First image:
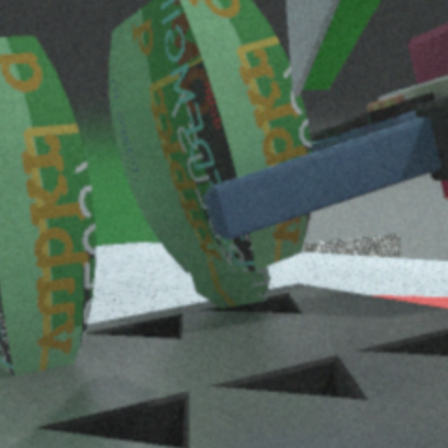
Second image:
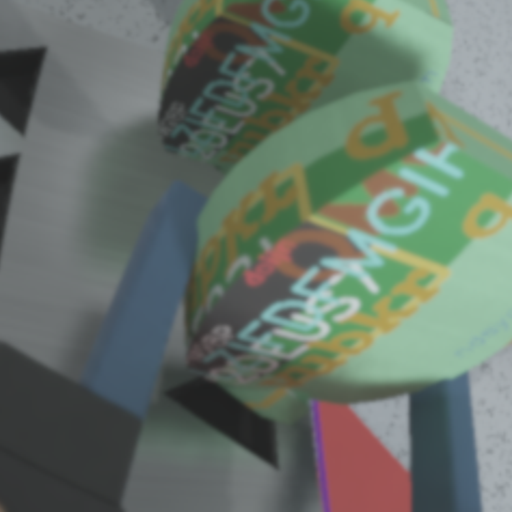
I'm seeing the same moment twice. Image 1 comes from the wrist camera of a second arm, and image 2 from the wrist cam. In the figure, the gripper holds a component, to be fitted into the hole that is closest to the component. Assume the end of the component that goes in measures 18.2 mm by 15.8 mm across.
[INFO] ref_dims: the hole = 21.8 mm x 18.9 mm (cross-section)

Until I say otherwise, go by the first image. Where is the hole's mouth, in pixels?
[261, 305]
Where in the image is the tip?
[250, 299]
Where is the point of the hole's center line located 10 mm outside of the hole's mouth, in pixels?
[259, 258]
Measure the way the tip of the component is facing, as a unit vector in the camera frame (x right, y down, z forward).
[0.30, 0.93, 0.20]
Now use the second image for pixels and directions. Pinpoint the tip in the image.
[242, 384]
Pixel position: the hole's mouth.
[238, 402]
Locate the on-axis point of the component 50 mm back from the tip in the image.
[444, 212]
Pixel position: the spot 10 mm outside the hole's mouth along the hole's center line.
[264, 385]
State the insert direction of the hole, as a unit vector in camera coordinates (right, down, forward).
[-0.59, 0.54, 0.60]
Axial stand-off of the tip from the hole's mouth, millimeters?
1.6 mm
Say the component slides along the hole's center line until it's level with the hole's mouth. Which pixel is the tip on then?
[238, 387]
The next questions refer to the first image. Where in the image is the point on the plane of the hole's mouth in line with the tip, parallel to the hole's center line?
[250, 307]
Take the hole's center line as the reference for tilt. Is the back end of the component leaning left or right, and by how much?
Left, 12.2°
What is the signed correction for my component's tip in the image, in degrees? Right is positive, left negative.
-12.2°
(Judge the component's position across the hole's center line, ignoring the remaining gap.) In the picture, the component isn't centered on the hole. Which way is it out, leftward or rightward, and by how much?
Leftward, 2.4 mm
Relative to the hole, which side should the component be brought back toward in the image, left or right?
Right
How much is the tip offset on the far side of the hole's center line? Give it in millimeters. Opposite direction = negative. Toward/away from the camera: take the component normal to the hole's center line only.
-1.4
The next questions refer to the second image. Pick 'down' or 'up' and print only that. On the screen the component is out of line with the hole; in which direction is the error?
up
